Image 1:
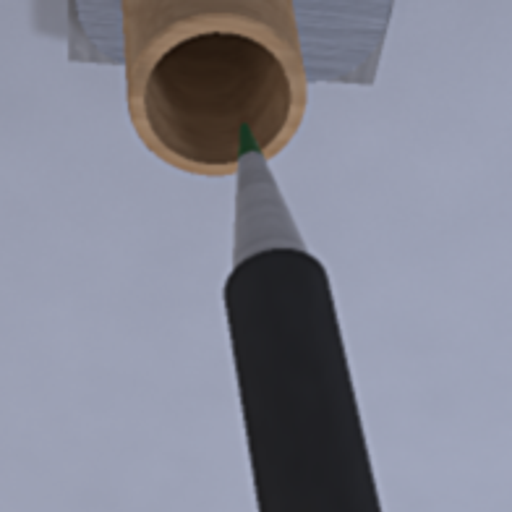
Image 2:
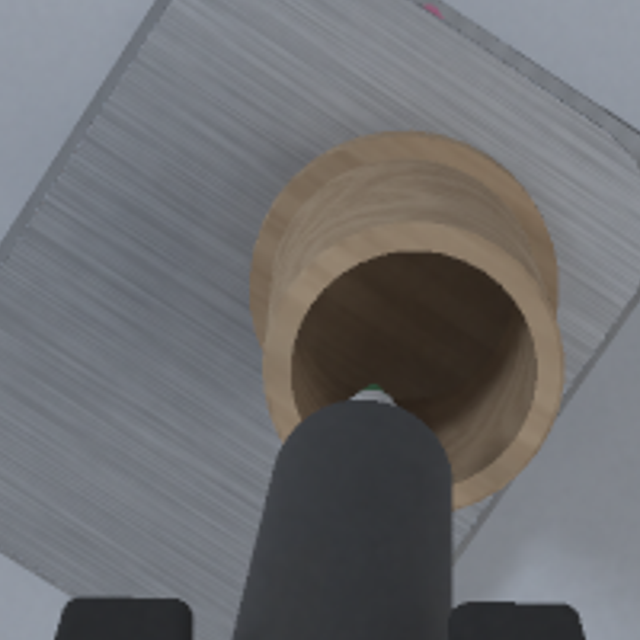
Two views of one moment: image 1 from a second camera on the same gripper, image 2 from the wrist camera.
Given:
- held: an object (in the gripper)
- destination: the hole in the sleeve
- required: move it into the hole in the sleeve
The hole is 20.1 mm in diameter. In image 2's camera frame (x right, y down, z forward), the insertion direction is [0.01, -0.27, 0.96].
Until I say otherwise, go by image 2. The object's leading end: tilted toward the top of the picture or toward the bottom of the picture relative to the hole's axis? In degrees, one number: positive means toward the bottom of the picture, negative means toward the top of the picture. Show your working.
Leading end at (374, 392)
50 mm back along its center line: (352, 569)
If it were straight, that would be at (384, 571)
The difference has a component of 1.7 px toward the top of the picture
At about 15.26 px/mm, that's 1.7 / 15.26 = 0.1 mm
Its back end leans asin(0.1 / 50) = 0° that way
So: 0
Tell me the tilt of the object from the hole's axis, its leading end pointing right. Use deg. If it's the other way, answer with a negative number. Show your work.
Leading end at (374, 392)
50 mm back along its center line: (352, 569)
If it were straight, that would be at (384, 571)
The difference has a component of 32.7 px left
At about 15.91 px/mm, that's 32.7 / 15.91 = 2.1 mm
Its back end leans asin(2.1 / 50) = 2° that way, so its leading end points right
So: 2
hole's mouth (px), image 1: (218, 102)
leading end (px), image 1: (244, 127)
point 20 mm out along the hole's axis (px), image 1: (230, 204)
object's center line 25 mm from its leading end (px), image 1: (270, 261)
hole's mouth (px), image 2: (413, 372)
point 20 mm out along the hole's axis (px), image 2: (420, 430)
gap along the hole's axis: 7.2 mm
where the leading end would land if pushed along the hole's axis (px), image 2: (373, 371)
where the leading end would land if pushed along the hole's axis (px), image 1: (239, 91)
